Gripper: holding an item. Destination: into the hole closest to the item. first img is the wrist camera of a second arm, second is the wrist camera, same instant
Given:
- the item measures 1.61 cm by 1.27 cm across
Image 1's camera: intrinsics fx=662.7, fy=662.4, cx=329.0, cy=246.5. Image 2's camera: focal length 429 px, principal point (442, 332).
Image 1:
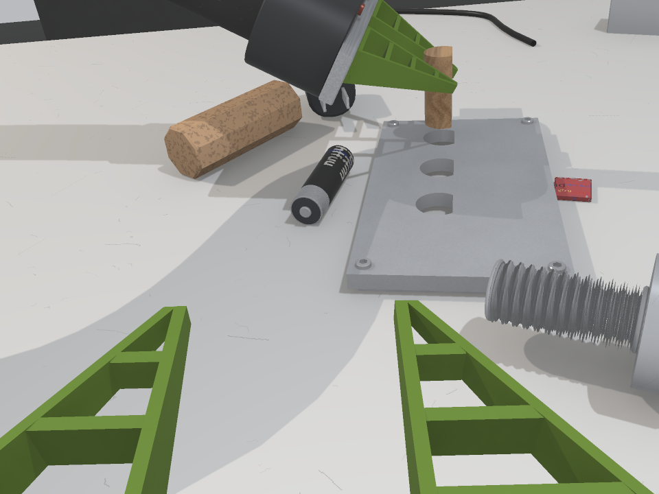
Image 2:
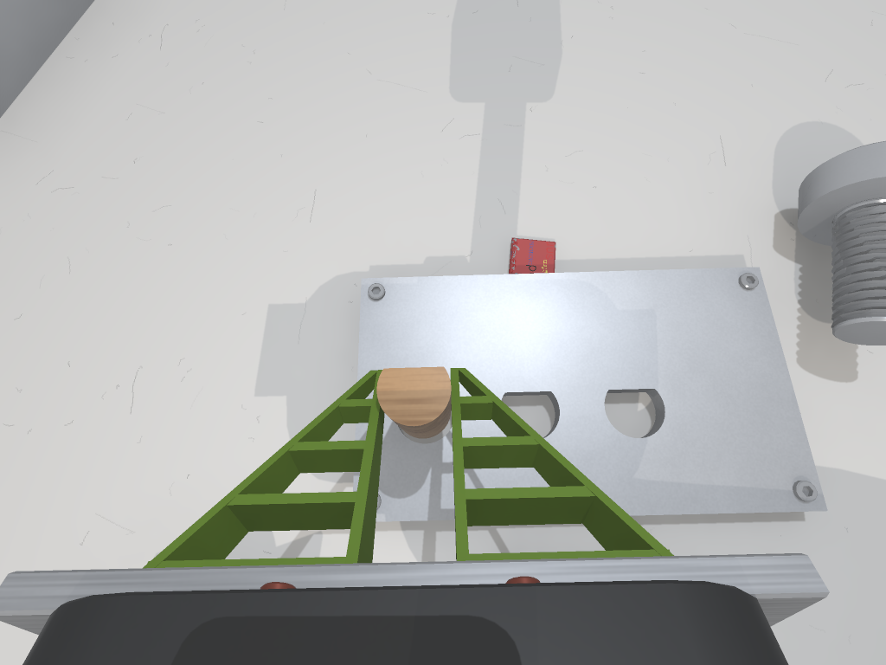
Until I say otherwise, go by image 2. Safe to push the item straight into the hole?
Yes. It's lined up and straight, so slide it straight in.
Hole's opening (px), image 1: (442, 137)
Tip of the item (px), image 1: (441, 122)
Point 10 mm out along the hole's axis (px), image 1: (442, 117)
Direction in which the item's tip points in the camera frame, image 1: [0.09, 0.83, 0.54]
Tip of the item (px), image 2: (423, 410)
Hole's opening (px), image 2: (425, 413)
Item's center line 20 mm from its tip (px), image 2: (418, 398)
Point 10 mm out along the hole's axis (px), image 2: (423, 408)
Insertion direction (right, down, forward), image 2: [0.02, 0.31, 0.95]
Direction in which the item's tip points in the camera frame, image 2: [0.02, 0.31, 0.95]
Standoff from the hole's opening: 7.8 mm
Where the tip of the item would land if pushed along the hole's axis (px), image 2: (424, 413)
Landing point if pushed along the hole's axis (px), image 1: (441, 137)
